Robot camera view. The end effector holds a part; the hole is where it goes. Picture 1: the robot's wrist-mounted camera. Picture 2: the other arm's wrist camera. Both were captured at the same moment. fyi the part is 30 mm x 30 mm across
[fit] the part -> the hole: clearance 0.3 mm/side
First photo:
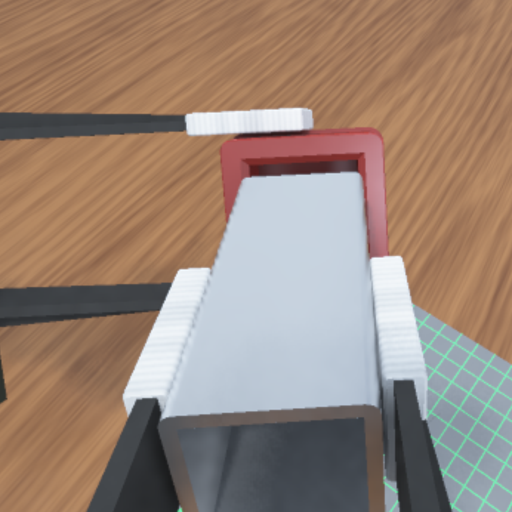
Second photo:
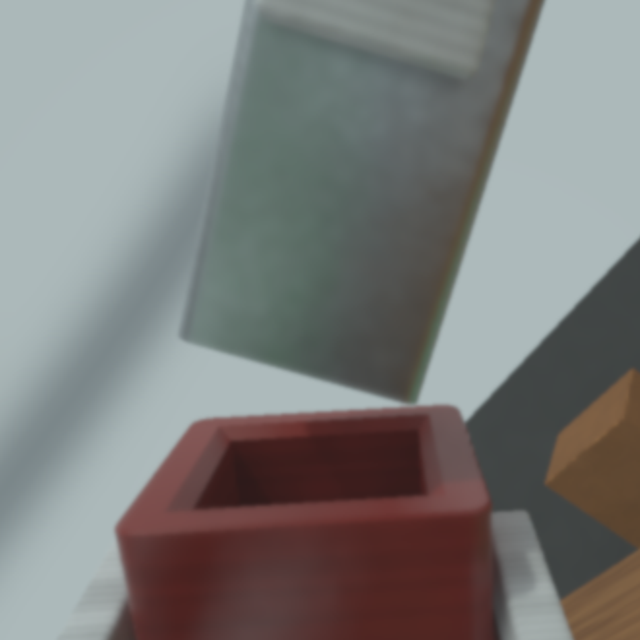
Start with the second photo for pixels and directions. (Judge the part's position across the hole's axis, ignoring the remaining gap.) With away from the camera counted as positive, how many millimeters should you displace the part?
-1 mm

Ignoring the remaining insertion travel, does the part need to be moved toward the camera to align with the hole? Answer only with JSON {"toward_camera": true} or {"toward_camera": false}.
{"toward_camera": true}

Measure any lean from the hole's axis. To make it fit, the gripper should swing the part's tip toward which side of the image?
Right

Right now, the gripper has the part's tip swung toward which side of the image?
Left

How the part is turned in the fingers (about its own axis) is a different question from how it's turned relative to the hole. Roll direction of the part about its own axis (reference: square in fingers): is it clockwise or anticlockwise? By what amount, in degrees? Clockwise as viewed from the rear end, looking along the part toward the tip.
0°

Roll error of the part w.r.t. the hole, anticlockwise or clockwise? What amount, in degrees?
0°

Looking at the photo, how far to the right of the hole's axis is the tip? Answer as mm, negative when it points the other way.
1
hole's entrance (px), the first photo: x=306, y=217
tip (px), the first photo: x=306, y=228
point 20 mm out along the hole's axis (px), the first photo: x=302, y=229
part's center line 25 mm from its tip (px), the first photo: x=300, y=284
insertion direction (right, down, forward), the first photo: [-0.06, -0.15, 0.99]
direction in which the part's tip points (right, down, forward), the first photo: [-0.05, -0.48, 0.88]
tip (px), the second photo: x=309, y=345
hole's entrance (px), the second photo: x=316, y=455
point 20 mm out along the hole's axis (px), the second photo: x=303, y=316
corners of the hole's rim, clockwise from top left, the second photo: x=229, y=428, x=417, y=417, x=428, y=489, x=184, y=504
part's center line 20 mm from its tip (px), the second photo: x=347, y=199
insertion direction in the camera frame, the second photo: [0.04, 0.94, 0.35]
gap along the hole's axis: 16 mm
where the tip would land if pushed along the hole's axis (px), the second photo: x=320, y=453
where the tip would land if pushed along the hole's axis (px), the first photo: x=309, y=218

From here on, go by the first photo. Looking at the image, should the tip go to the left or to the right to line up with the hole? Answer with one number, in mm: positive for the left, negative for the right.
1

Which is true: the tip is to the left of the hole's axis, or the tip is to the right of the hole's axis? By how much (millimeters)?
1 mm right
